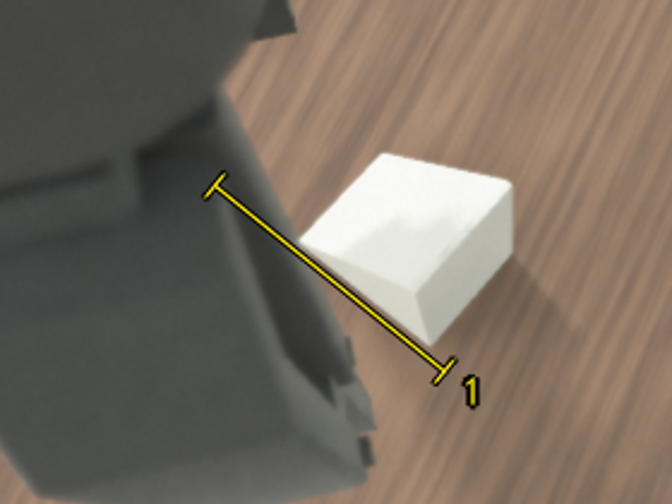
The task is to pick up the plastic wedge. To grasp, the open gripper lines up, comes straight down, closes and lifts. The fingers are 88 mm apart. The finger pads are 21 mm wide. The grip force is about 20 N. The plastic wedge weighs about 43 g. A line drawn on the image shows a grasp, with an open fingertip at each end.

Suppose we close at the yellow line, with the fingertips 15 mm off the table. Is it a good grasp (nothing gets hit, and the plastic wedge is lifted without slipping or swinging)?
No.
